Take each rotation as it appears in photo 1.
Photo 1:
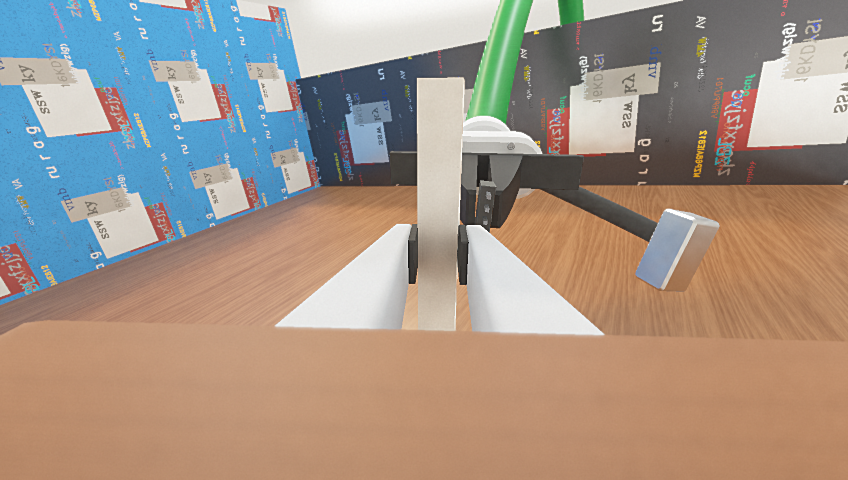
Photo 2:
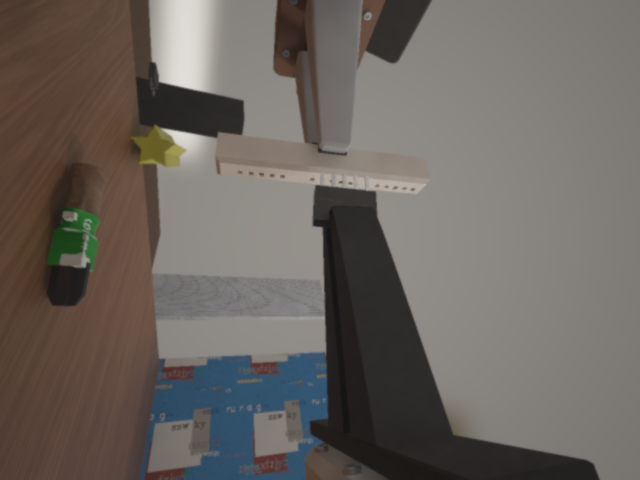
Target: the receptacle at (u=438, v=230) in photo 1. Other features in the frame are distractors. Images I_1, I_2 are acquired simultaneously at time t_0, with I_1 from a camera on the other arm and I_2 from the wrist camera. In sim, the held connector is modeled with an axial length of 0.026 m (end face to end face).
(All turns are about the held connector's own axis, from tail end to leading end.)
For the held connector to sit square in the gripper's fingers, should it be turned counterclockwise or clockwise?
Counterclockwise
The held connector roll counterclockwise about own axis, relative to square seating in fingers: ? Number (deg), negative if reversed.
-4.4
